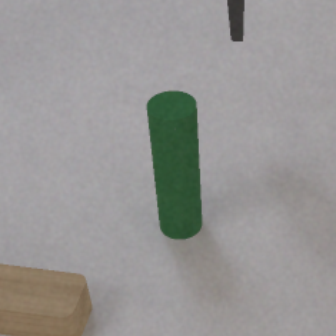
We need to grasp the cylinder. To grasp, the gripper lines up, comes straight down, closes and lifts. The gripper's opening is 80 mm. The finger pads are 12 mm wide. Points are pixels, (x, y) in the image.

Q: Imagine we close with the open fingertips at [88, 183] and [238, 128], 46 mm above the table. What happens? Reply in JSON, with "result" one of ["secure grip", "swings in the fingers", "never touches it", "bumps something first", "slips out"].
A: {"result": "secure grip"}
